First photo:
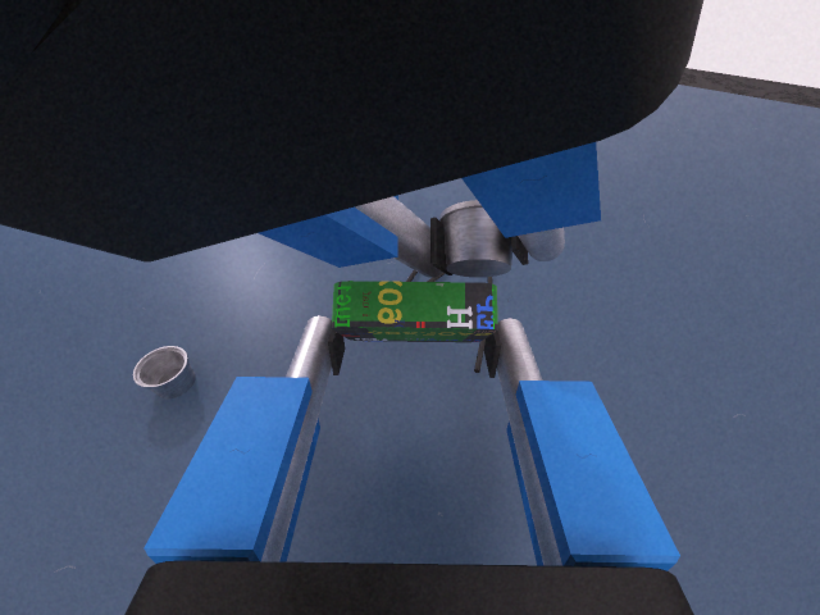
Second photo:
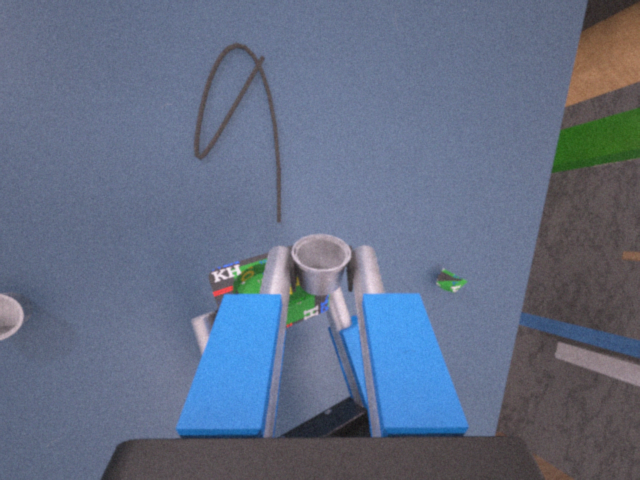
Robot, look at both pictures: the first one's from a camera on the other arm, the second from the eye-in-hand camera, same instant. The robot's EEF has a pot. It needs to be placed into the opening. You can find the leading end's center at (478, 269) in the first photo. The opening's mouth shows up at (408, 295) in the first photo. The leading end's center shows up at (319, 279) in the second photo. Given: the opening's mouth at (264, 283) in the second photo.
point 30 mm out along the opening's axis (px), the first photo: (409, 225)
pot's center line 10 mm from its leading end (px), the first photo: (478, 242)
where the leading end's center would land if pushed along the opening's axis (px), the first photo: (478, 285)
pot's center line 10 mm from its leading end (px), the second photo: (320, 265)
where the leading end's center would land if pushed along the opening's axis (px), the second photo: (319, 287)
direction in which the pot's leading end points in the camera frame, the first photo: [-0.05, 0.99, -0.16]
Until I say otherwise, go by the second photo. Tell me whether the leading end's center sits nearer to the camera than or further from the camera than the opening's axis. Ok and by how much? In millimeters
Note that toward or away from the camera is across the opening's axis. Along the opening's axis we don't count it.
7 mm nearer
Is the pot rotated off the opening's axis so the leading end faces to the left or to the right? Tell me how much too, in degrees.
2° left
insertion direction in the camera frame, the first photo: [-0.01, 0.98, -0.18]
